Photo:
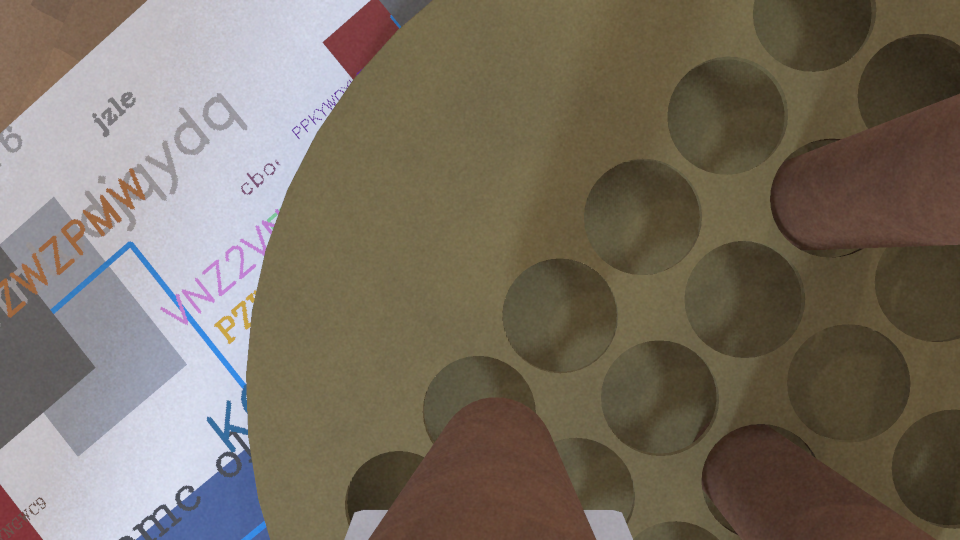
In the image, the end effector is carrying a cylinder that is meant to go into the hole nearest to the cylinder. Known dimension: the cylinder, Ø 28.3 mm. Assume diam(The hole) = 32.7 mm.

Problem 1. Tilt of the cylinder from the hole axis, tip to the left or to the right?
Left

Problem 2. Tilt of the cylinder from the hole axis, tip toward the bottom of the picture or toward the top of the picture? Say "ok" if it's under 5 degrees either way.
Down

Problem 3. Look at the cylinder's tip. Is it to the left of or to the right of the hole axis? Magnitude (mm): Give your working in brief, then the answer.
Tip at (496, 456), hole at (478, 412)
Gap along the axis ≈ 28.3 mm
Pushed straight in, it lands at (500, 425)
Its miss has a component of 21.8 px to the right
Scale that way ≈ 3.47 px/mm
Offset = 21.8 / 3.47 = 6.3 mm
Answer: 6.3 mm right

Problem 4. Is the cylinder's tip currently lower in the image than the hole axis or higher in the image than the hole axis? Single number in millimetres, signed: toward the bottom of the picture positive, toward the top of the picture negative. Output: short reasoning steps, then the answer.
Tip at (496, 456), hole at (478, 412)
Gap along the axis ≈ 28.3 mm
Pushed straight in, it lands at (500, 425)
Its miss has a component of 12.4 px toward the bottom of the picture
Scale that way ≈ 3.47 px/mm
Offset = 12.4 / 3.47 = 3.6 mm
Answer: 3.6
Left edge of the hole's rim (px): (422, 411)
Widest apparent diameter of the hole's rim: 114 px
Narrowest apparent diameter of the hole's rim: 111 px
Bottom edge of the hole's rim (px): (478, 468)
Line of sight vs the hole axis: 15 degrees
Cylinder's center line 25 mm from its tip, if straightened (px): (490, 496)
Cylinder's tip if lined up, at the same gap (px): (470, 441)
